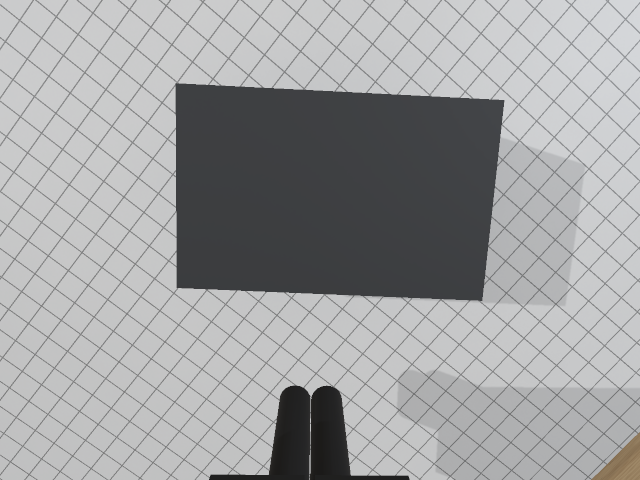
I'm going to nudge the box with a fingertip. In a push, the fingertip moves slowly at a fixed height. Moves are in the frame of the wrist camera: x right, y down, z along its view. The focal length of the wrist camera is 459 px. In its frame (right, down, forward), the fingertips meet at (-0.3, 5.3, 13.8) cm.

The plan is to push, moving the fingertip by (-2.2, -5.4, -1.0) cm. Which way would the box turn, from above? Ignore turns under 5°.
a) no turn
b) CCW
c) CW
c

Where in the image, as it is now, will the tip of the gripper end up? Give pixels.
(230, 235)

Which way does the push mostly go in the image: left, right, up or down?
up

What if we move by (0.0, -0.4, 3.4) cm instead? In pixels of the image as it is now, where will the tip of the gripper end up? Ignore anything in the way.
(313, 370)

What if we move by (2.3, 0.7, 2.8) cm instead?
(375, 404)

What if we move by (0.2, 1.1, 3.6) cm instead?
(318, 407)

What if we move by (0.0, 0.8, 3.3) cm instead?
(312, 402)

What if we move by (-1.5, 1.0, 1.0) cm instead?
(265, 433)
